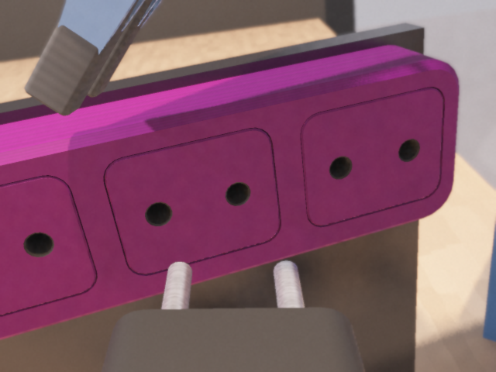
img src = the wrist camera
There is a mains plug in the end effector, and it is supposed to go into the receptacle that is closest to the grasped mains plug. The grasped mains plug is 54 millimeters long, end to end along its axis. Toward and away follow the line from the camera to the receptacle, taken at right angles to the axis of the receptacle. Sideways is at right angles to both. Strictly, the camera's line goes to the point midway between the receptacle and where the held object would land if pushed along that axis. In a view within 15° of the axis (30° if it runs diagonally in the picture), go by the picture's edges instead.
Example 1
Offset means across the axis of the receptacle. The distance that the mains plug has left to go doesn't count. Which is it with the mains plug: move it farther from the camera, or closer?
Move it farther from the camera, 1.5 mm.
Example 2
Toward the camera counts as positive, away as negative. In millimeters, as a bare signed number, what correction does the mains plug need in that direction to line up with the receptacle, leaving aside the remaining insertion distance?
-1.5
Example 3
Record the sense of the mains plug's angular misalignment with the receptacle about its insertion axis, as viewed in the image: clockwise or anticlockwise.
clockwise
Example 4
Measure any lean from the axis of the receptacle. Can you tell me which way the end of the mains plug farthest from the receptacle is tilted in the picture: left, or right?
Left
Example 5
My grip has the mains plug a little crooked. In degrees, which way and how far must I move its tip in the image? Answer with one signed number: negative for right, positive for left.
15°
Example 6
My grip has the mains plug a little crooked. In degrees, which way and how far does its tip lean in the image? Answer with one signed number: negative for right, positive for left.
-15°
